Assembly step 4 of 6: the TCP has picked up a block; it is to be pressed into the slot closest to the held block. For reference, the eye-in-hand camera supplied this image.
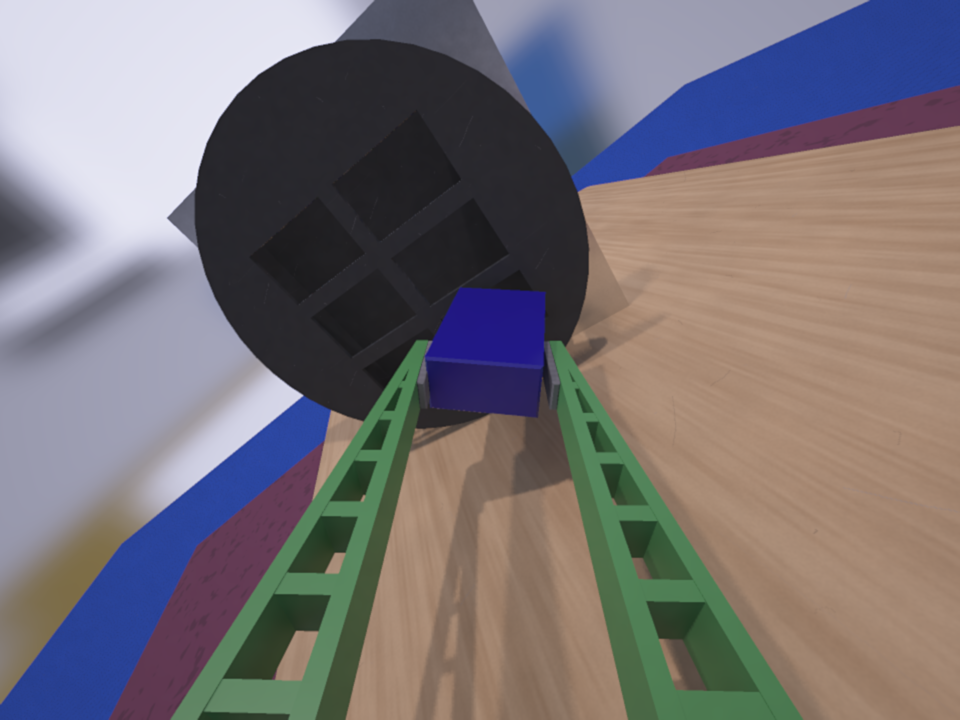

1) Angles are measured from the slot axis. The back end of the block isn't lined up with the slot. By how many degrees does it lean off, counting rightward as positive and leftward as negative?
-8°
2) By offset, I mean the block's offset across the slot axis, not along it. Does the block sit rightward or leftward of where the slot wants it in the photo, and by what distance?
Rightward, 3 mm
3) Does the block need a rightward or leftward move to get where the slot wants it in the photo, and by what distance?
Leftward, 3 mm
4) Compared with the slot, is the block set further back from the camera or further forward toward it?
Further forward
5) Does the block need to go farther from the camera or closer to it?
Farther from the camera, by 6 mm.
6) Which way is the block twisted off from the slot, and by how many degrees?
Clockwise, 34°
